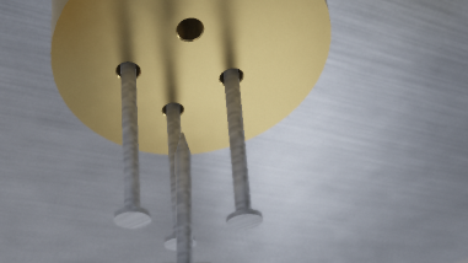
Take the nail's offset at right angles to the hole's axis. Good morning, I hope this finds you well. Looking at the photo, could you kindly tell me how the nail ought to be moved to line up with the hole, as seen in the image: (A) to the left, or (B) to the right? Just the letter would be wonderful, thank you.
B
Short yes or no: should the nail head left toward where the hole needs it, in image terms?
No
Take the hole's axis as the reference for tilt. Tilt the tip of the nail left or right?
Left
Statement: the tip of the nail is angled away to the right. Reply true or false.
true
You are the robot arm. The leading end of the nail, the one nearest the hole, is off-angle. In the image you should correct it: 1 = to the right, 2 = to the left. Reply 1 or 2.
2
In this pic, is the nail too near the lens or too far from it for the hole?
Too far
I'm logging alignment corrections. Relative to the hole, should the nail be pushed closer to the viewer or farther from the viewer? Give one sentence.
It should be pushed closer to the viewer.
